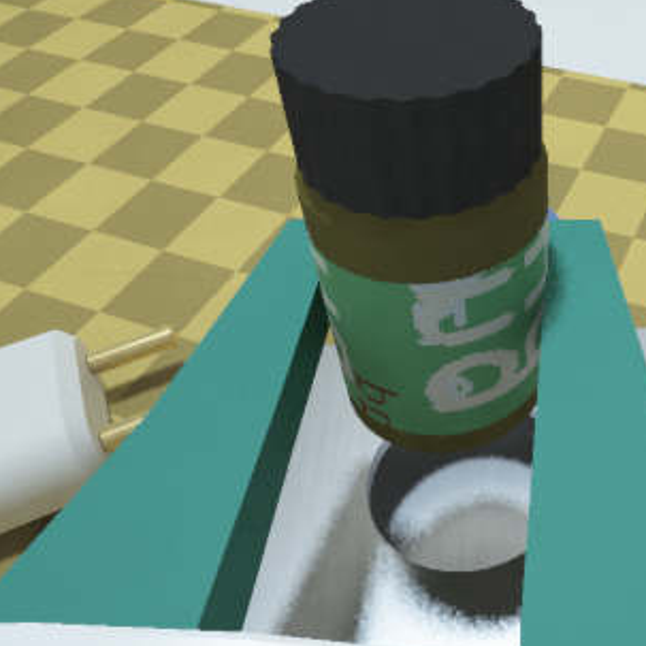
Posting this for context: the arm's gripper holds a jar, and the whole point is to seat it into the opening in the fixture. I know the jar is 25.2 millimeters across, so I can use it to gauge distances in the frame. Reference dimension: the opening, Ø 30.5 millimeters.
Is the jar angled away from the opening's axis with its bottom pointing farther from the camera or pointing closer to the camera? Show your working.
Bottom at (450, 380)
30 mm back along its center line: (427, 194)
If it were straight, that would be at (417, 202)
The difference has a component of 6.4 px farther from the camera
At about 6.1 px/mm, that's 6.4 / 6.1 = 1.0 mm
Its top leans asin(1.0 / 30) = 2° that way, so its bottom points closer to the camera
Answer: Closer
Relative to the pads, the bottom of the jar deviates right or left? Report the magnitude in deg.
3 deg left
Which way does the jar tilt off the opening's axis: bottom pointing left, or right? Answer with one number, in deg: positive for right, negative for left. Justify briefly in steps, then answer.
Bottom at (450, 380)
30 mm back along its center line: (427, 194)
If it were straight, that would be at (417, 202)
The difference has a component of 11.5 px right
At about 9.78 px/mm, that's 11.5 / 9.78 = 1.2 mm
Its top leans asin(1.2 / 30) = 2° that way, so its bottom points left
Answer: -2
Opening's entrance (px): (469, 474)
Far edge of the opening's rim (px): (454, 394)
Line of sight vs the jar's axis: 40 deg
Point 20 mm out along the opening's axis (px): (454, 395)
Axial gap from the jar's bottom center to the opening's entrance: 24.7 mm
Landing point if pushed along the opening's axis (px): (468, 480)
